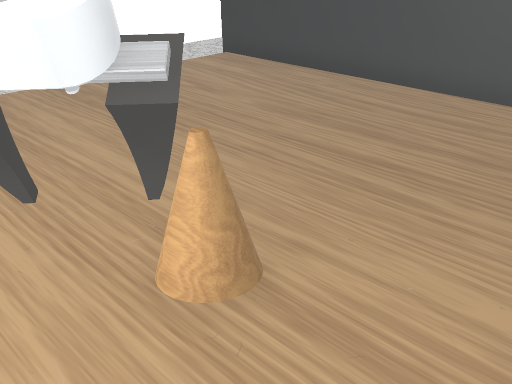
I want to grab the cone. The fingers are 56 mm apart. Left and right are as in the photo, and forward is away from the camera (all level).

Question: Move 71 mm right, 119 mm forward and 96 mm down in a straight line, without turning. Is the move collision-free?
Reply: No.
